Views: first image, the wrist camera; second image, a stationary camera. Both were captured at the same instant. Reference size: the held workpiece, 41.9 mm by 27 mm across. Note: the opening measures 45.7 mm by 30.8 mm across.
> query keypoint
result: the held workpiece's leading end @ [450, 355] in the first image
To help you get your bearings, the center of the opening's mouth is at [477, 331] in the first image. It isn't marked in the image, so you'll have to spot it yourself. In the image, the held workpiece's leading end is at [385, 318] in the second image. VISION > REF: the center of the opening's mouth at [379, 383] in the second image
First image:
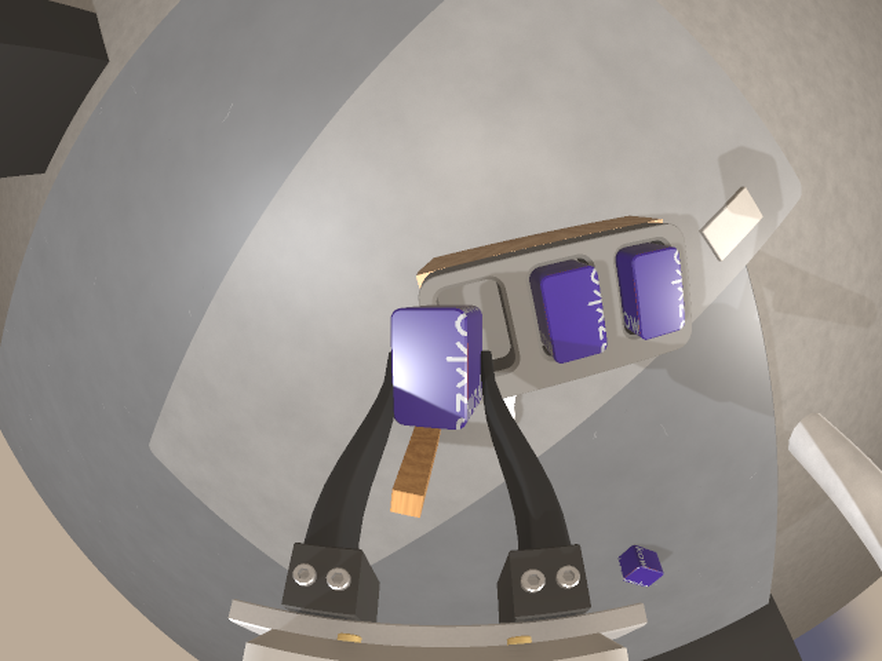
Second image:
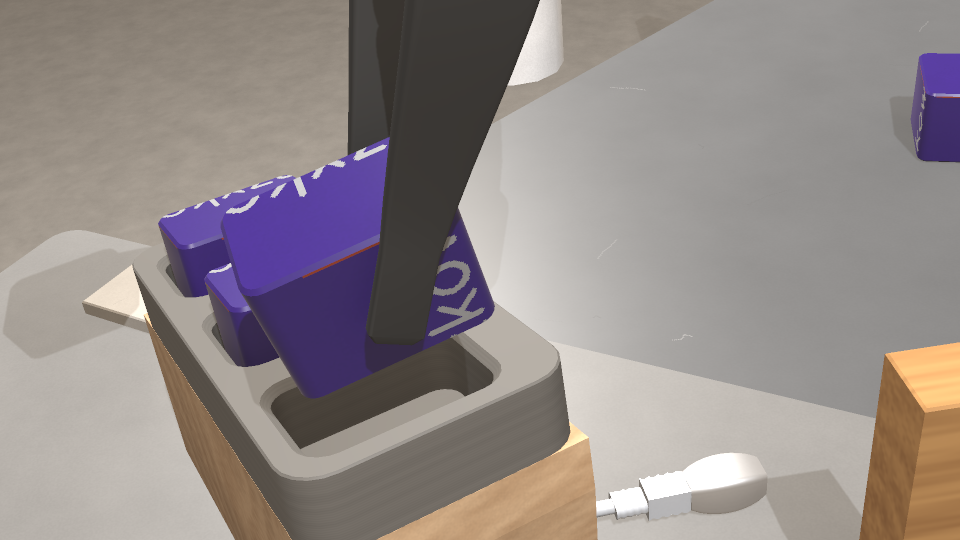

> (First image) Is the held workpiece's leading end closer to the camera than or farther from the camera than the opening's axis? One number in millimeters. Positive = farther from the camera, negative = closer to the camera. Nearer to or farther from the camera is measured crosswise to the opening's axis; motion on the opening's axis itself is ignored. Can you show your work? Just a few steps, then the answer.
The first image: leading end at [450, 355], opening at [477, 331]
The second image: leading end at [385, 318], opening at [379, 383]
Let g be the gap along the axis, d the offset away from the first image's camera, and s the offset to the right in the first image
s ≈ -13.4 mm
In the first image it looks 6.6 mm out along the axis: 0.3 g + 0.95 d + 0.12 s = 6.6
In the second image it looks 12.7 mm out along the axis: 0.85 g + 0.11 d + 0.52 s = 12.7
Solving: g = 23.0 mm, d = 1.4 mm
Final answer: 1.4
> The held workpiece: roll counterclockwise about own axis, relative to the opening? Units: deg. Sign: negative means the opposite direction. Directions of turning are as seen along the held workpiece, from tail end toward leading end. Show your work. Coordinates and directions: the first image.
Across its leading end, its midline runs from [450, 307] to [450, 402]
Matched to the opening, that would run from [439, 308] to [460, 401]
So it's rolled about 13° clockwise
Final answer: -13
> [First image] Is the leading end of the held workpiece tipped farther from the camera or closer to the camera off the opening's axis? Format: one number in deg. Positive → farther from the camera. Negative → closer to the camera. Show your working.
Leading end at [450, 355]
30 mm back along its center line: [429, 369]
If it were straight, that would be at [451, 385]
The difference has a component of 17.8 px closer to the camera
At about 2.68 px/mm, that's 17.8 / 2.68 = 6.6 mm
Its tail end leans asin(6.6 / 30) = 13° that way, so its leading end points farther from the camera
Final answer: 13
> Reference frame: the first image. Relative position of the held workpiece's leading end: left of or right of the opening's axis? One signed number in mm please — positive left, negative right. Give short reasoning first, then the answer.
Leading end at [450, 355], opening at [477, 331]
Gap along the axis ≈ 23.2 mm
Pushed straight in, it lands at [449, 338]
Its miss has a component of 28.5 px left
Scale that way ≈ 2.12 px/mm
Offset = 28.5 / 2.12 = 13.4 mm
Final answer: 13.4
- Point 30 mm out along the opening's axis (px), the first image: [483, 353]
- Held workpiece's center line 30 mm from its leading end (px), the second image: [334, 213]
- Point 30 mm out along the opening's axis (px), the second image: [352, 265]
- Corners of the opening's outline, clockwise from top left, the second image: [261, 393], [438, 320], [502, 374], [311, 458]
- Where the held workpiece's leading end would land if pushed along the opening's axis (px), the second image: [405, 411]
